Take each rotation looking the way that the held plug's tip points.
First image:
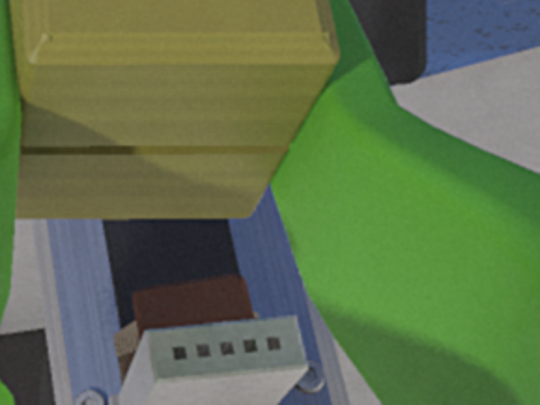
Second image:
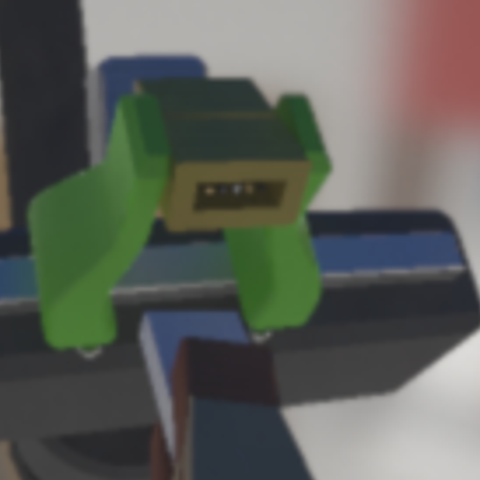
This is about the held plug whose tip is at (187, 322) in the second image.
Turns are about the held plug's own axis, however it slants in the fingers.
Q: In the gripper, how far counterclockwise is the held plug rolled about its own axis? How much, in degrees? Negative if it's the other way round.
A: 0

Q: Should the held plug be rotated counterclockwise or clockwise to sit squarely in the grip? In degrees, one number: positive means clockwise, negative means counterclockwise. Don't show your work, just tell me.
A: 0
